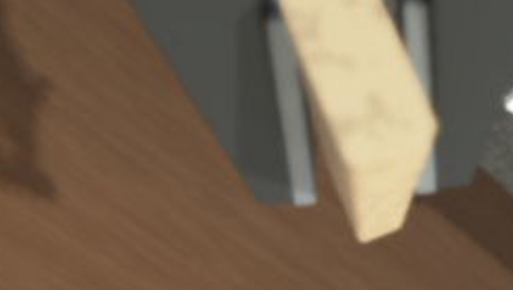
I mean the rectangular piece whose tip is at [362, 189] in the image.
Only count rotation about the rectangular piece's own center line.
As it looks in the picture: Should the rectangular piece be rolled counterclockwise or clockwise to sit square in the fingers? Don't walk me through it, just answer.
Clockwise

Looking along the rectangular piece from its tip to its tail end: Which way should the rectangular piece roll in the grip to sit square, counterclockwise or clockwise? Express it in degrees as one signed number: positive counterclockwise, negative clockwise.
+17

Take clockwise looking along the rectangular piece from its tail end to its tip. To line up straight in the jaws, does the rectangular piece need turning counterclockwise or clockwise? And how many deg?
Clockwise, 17°

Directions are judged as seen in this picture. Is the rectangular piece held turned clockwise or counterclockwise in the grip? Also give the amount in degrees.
Counterclockwise, 17°
